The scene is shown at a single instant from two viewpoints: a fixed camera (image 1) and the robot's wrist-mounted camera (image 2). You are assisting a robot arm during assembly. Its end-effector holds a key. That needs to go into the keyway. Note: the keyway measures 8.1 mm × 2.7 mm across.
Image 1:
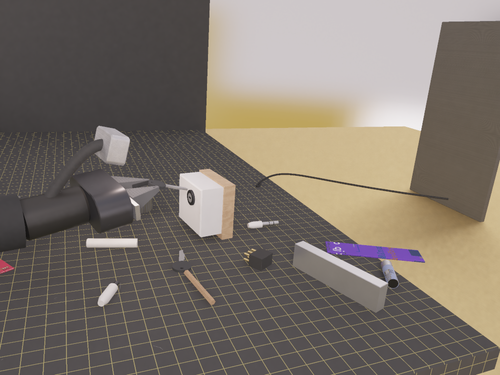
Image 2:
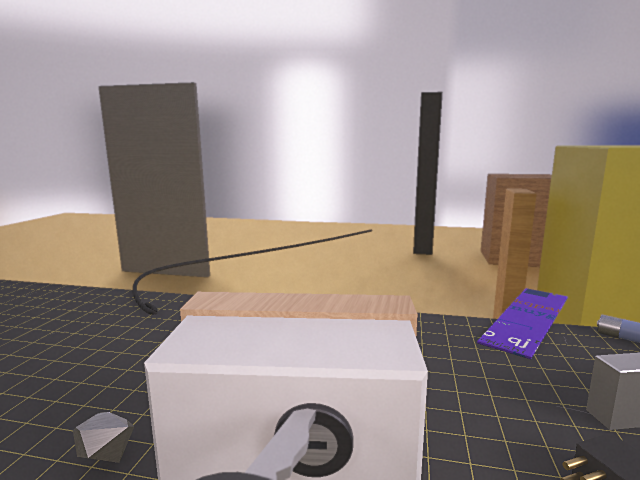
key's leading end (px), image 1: (187, 189)
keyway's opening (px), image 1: (189, 197)
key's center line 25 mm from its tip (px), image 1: (170, 186)
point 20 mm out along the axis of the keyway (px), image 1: (176, 199)
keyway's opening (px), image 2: (312, 444)
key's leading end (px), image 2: (311, 414)
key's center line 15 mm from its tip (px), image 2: (291, 441)
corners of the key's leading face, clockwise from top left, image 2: (307, 408), (315, 410), (315, 419), (306, 417)
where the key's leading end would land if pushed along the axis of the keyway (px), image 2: (312, 404)
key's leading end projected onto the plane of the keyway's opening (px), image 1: (190, 189)
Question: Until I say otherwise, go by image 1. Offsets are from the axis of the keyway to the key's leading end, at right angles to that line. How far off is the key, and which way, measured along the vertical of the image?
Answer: 12.2 mm toward the top
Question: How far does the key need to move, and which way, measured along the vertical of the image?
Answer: 12.2 mm toward the bottom
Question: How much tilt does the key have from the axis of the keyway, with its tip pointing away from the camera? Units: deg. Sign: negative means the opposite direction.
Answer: -7
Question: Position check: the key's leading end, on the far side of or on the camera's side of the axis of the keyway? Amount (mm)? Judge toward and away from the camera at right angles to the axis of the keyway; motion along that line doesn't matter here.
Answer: 4.8 mm to the camera's side
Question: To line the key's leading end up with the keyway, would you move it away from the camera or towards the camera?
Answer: away
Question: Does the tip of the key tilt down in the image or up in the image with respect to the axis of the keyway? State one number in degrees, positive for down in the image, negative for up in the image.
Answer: 16
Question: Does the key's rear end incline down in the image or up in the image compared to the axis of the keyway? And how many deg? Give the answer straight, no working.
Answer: 16° up
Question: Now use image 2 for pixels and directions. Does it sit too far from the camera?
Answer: No.
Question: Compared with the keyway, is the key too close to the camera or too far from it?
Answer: Too close
